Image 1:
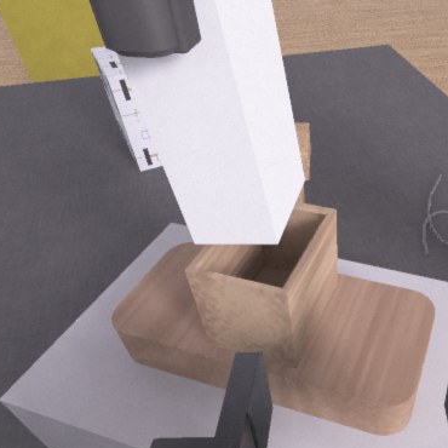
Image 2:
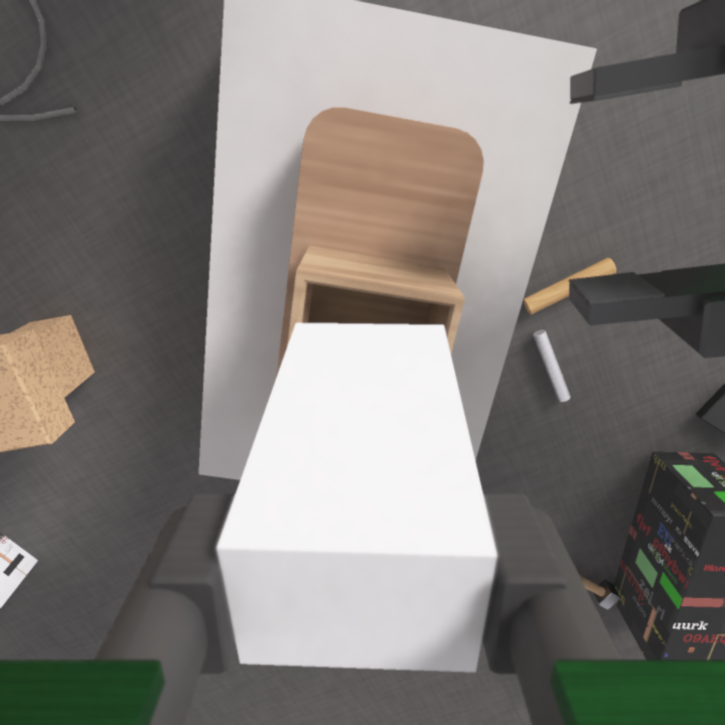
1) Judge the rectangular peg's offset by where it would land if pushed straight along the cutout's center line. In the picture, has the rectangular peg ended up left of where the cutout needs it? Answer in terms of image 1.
Yes
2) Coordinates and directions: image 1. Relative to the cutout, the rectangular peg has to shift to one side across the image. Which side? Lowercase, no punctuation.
right
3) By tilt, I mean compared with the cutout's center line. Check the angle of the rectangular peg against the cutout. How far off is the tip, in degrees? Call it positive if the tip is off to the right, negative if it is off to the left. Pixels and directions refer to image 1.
+5°
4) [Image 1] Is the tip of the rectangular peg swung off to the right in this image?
Yes.
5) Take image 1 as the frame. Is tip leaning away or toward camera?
toward
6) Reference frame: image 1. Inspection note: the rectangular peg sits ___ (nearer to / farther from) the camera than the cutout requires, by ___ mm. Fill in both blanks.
Farther from, 2 mm
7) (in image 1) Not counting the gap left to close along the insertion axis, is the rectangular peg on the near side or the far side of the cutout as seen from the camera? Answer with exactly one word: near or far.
far
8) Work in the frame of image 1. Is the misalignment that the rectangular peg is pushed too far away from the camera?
Yes
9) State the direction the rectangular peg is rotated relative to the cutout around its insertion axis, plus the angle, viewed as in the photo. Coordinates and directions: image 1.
counterclockwise, 9°
